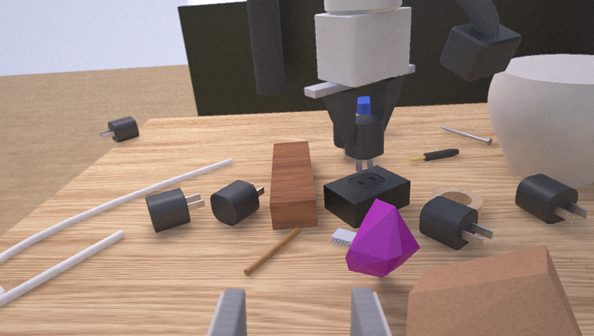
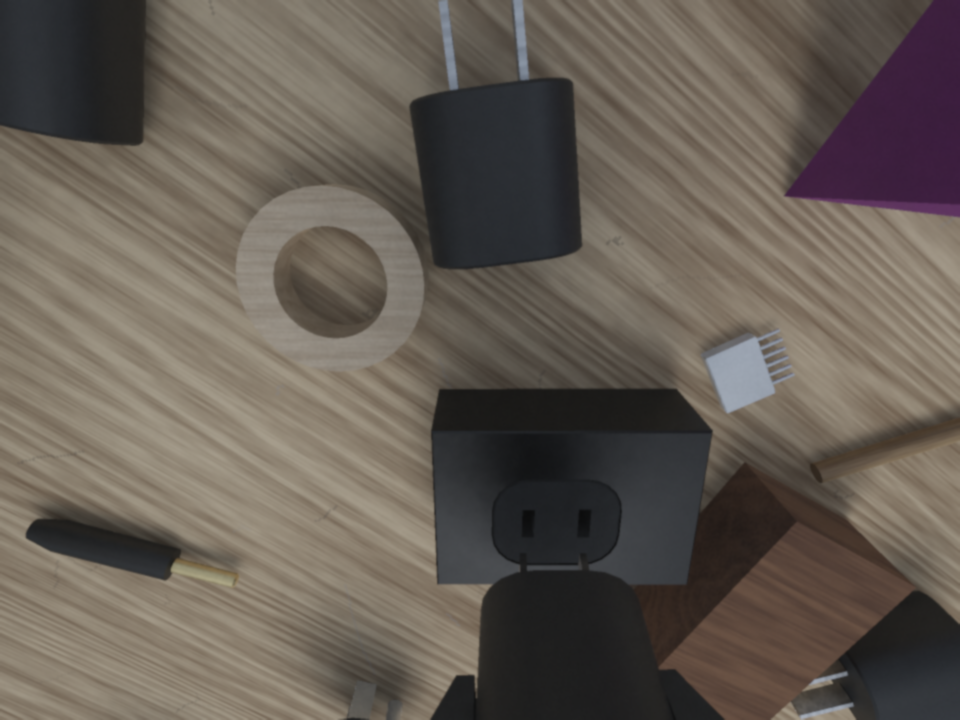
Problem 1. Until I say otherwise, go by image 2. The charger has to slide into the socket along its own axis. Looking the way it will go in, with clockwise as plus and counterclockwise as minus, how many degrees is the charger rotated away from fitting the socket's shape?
-2°

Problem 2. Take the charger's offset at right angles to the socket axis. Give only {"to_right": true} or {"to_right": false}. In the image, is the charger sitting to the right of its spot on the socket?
{"to_right": false}

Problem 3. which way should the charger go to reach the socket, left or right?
right

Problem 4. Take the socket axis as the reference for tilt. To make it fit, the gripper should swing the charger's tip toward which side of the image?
Left

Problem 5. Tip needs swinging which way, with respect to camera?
Away from the camera.

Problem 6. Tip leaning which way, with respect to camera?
Toward the camera.

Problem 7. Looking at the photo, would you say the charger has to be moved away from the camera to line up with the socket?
No

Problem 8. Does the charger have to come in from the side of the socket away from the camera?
Yes

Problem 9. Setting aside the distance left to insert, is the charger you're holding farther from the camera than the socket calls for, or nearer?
Farther
